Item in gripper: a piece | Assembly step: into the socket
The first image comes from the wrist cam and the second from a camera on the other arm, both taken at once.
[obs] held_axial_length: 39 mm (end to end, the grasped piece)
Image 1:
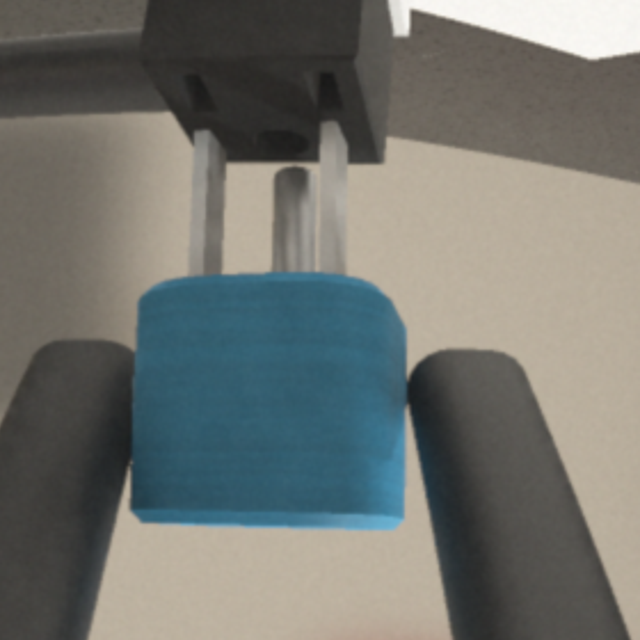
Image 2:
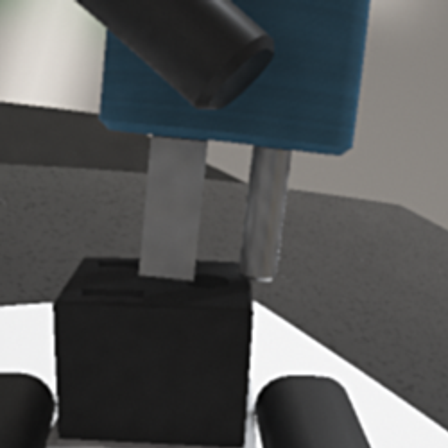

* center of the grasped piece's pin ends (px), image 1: (283, 152)
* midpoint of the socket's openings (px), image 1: (270, 117)
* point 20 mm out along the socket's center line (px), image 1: (248, 306)
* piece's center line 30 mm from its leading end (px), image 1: (276, 436)
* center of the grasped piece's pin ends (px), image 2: (209, 272)
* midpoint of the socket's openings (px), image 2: (159, 279)
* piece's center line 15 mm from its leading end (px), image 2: (222, 152)
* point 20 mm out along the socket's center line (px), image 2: (162, 119)
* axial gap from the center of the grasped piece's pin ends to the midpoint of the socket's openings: 1.1 mm
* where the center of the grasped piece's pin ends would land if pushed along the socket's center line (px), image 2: (209, 280)
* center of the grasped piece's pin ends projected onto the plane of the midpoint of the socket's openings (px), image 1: (284, 143)
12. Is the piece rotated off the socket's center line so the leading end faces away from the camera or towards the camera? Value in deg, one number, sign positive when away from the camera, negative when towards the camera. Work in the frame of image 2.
-3
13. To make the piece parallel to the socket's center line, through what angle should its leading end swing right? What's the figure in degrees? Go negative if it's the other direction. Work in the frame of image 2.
4
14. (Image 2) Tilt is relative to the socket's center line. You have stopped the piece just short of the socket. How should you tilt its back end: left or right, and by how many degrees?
Left, 4°
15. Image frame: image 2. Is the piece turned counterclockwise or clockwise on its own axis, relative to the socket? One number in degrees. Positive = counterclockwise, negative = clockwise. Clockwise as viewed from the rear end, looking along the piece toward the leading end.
2
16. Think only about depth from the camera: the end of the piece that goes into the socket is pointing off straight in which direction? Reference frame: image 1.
Toward the camera
